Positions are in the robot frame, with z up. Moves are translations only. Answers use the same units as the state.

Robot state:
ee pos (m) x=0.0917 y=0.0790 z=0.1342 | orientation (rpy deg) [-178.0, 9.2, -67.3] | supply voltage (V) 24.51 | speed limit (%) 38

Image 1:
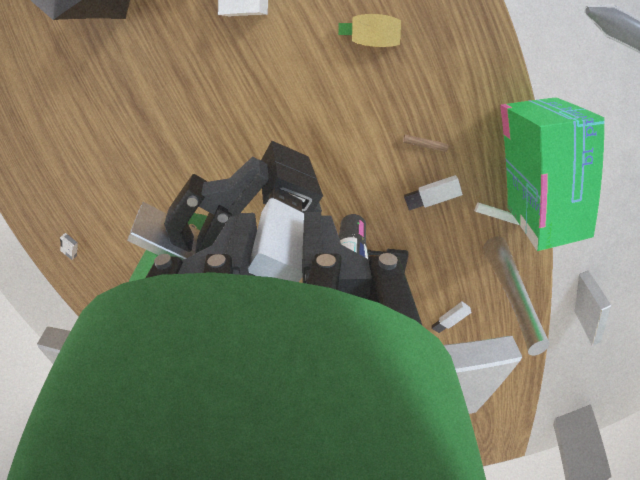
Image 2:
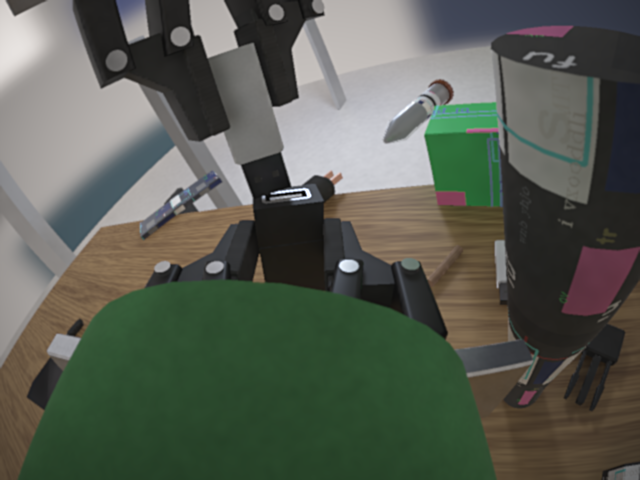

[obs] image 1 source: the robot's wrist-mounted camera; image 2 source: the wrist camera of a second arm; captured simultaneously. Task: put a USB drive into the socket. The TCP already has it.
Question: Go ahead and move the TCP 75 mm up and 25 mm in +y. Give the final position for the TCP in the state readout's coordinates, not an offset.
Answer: x=0.0917 y=0.1040 z=0.2092
